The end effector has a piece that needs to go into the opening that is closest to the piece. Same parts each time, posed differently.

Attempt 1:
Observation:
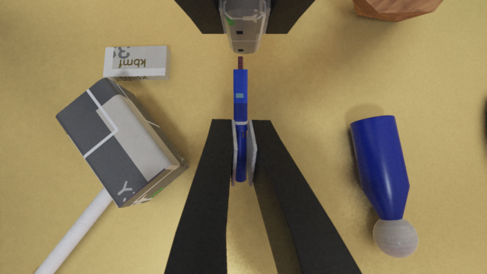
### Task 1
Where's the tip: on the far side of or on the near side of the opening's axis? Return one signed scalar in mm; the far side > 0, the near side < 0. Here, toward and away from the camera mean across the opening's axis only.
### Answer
-4.9

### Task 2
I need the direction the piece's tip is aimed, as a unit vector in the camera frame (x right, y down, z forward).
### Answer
[0.00, -0.98, -0.19]

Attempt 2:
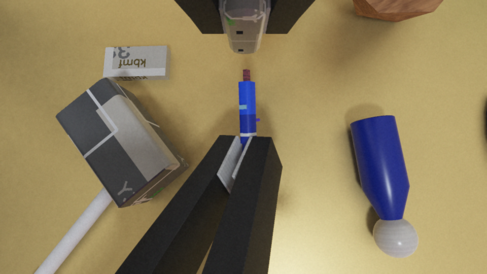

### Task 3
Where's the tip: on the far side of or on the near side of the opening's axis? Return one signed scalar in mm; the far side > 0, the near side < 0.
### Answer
-2.6

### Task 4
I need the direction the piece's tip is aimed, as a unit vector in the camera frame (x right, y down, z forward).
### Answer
[-0.03, -1.00, -0.07]

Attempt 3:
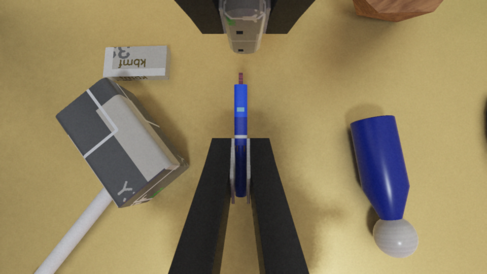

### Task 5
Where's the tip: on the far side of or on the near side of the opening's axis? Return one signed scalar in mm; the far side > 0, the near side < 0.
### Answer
0.2

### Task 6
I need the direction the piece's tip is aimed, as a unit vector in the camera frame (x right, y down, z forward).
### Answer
[0.00, -1.00, -0.06]

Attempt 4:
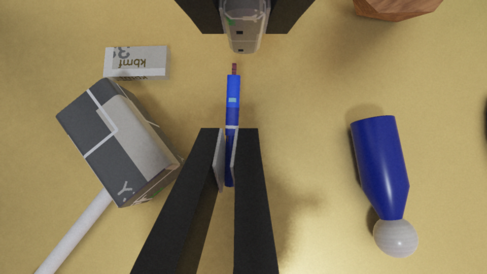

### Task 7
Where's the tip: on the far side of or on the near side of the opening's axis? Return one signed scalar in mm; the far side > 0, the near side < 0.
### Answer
0.9

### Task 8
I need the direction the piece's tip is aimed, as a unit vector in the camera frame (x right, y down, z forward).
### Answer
[0.04, -1.00, -0.08]

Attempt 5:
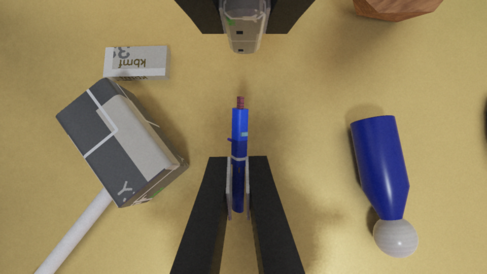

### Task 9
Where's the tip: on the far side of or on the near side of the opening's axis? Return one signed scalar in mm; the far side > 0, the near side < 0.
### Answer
0.0

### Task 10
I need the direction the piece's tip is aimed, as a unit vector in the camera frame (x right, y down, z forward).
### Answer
[0.03, -0.97, -0.22]

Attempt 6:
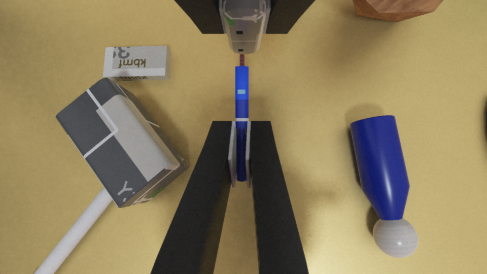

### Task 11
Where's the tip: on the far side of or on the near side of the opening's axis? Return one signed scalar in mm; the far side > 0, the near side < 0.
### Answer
-1.5

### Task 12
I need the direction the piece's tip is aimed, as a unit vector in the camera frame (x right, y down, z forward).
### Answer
[0.00, -1.00, -0.06]

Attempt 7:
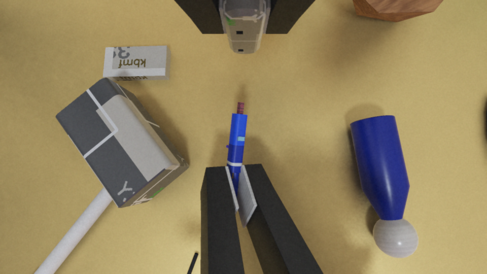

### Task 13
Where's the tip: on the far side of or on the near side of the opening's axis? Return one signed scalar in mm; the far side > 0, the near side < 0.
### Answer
3.0

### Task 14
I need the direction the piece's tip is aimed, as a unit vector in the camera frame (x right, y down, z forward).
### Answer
[0.11, -0.99, -0.07]

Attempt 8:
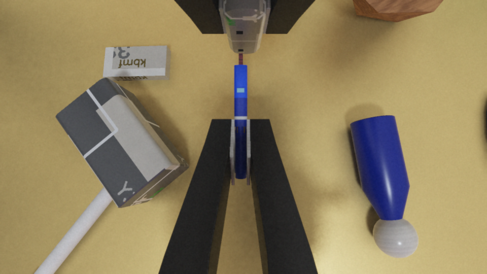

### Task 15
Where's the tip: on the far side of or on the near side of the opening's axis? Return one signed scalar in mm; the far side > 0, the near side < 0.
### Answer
0.0

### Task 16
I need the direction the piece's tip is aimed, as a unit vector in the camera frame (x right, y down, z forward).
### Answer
[0.00, -1.00, -0.06]
